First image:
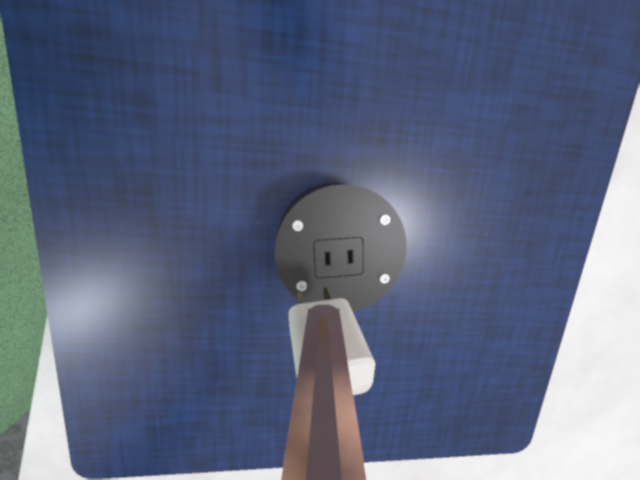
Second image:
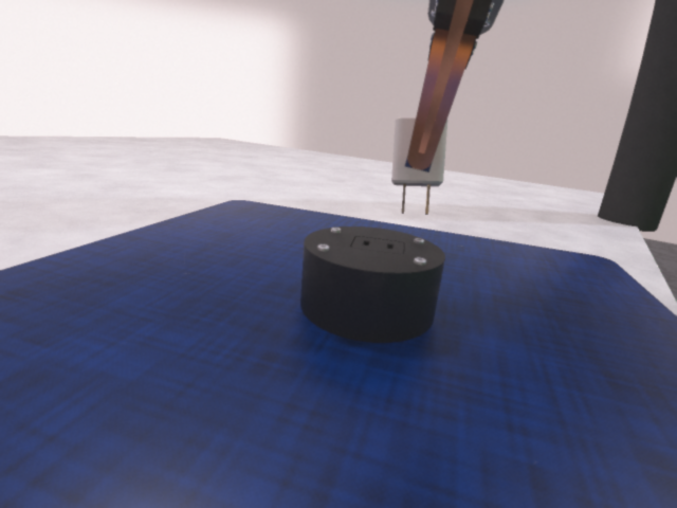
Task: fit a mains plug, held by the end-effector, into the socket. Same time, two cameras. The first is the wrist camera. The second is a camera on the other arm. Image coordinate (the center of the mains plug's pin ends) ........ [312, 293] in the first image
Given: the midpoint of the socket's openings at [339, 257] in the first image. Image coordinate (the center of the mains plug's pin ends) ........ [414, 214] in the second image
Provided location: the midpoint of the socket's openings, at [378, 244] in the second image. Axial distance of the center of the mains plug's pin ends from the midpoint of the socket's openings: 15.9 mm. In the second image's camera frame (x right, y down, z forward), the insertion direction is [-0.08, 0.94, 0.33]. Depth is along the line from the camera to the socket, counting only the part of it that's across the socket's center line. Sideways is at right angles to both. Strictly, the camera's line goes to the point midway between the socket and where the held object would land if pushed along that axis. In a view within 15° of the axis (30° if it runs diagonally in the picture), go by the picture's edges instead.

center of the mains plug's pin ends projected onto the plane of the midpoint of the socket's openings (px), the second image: [410, 242]

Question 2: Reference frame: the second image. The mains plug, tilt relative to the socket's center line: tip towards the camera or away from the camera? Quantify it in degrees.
towards, 14°

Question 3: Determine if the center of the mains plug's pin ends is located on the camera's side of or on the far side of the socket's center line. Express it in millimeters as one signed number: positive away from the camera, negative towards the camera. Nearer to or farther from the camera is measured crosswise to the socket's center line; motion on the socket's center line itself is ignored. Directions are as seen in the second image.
12.4

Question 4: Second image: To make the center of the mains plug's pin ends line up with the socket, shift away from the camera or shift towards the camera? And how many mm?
towards, 12.4 mm
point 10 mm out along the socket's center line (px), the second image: [380, 226]
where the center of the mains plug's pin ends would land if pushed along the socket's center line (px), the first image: [309, 281]
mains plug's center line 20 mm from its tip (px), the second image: [417, 176]
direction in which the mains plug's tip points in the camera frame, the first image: [-0.20, -0.45, 0.87]
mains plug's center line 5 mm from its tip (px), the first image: [314, 300]

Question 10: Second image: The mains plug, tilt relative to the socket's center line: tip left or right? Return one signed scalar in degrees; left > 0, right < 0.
-4

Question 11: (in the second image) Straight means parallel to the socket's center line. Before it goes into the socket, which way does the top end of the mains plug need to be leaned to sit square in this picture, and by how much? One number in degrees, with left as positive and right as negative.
-4°
